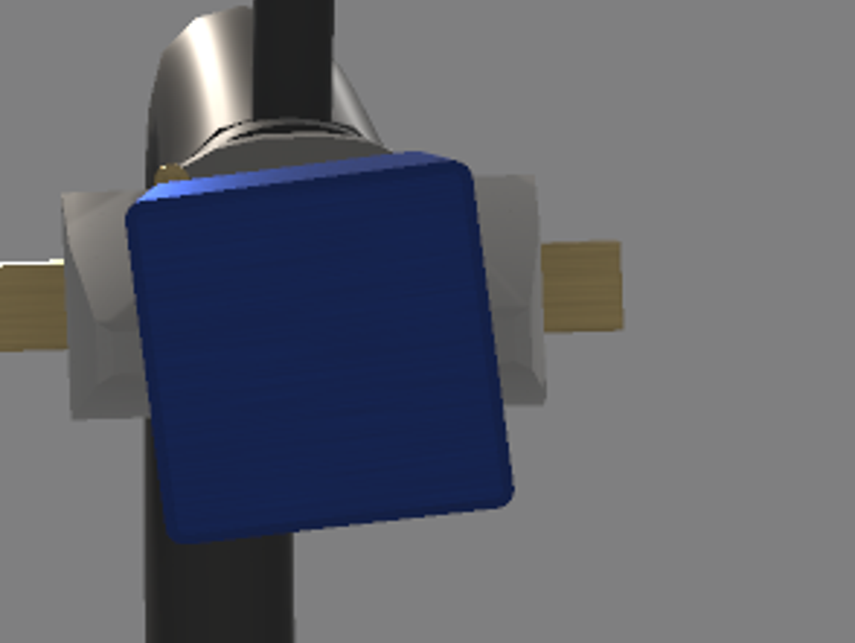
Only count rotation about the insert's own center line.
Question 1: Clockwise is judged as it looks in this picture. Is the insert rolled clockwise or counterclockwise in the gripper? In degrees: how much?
5 degrees counterclockwise

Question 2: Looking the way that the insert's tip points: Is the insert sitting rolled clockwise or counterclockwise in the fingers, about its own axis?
Clockwise

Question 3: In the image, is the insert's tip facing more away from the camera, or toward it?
Toward
